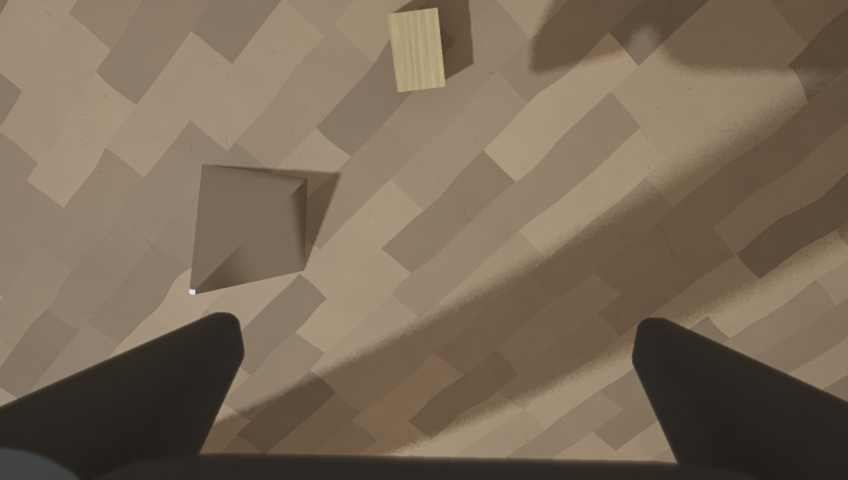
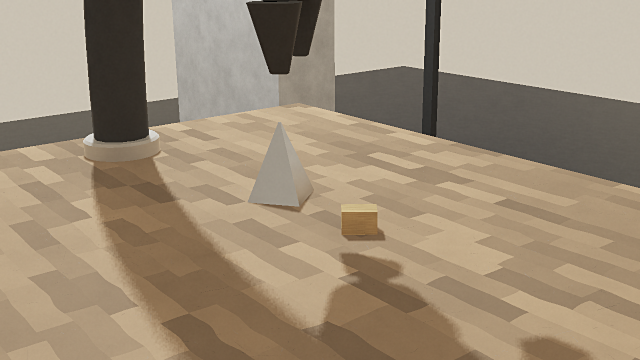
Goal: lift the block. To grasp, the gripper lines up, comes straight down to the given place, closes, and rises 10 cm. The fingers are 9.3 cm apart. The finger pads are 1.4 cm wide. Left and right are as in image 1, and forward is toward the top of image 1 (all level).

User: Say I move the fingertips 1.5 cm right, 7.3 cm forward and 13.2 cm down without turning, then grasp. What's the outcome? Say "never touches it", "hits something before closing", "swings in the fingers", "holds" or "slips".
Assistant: slips

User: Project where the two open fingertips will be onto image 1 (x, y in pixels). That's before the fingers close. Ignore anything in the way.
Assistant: (363, 5) and (589, 4)

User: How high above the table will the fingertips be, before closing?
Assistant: 1.4 cm

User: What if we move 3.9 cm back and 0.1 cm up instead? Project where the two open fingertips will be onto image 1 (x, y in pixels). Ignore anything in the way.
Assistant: (261, 460) and (611, 466)

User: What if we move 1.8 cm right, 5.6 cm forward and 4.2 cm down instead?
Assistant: (332, 70) and (684, 70)

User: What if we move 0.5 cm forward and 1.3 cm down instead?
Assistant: (257, 289) and (619, 293)

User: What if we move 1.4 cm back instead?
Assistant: (250, 383) and (624, 389)
